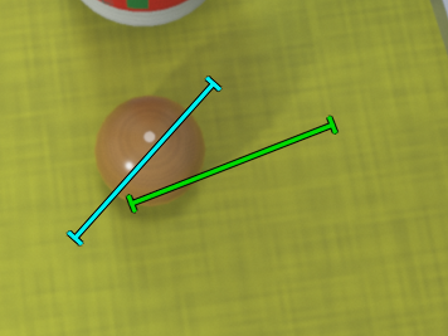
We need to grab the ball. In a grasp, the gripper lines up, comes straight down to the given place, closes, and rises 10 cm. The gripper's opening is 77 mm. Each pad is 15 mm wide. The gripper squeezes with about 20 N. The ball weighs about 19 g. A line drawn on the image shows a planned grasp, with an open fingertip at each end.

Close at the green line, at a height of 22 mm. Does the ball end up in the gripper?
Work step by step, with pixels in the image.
Open fingertips: (131, 203) and (332, 124)
Way in: a finger hits the ball at (122, 180).
Answer: No
